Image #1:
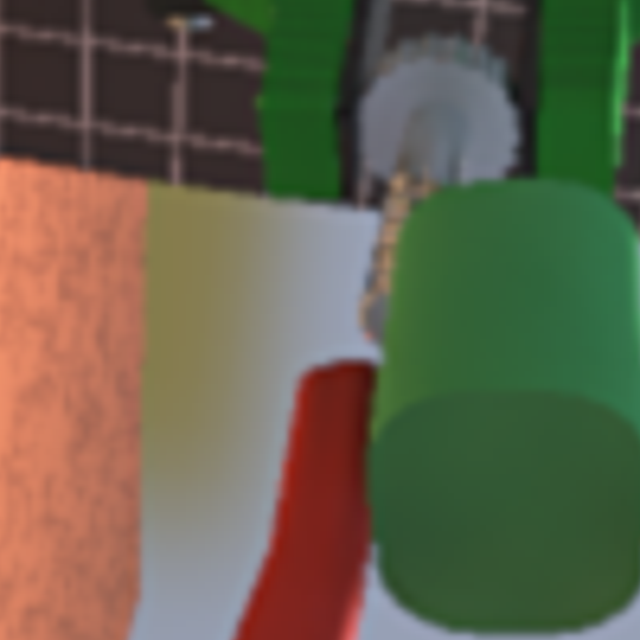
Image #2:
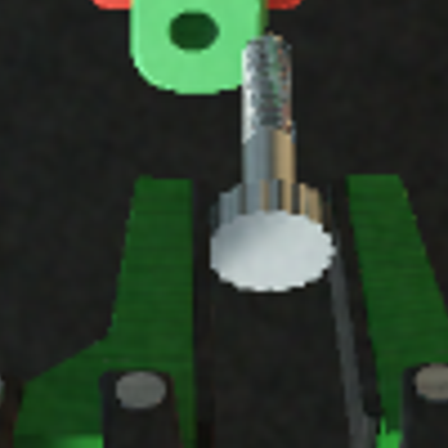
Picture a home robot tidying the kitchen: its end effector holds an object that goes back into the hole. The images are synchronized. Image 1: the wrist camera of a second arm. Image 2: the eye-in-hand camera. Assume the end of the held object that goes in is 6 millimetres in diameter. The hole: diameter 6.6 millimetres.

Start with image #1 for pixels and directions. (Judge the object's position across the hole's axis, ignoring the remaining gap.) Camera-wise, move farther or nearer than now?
Nearer
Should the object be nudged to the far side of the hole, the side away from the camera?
No
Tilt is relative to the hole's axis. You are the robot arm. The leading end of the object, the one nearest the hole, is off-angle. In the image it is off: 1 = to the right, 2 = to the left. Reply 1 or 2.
2
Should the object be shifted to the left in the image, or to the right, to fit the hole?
It should be shifted to the right.
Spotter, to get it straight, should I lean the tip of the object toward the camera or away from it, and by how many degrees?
Away from the camera, 5°
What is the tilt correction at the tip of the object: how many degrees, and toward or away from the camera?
5° away from the camera
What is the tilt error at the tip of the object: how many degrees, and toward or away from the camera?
5° toward the camera
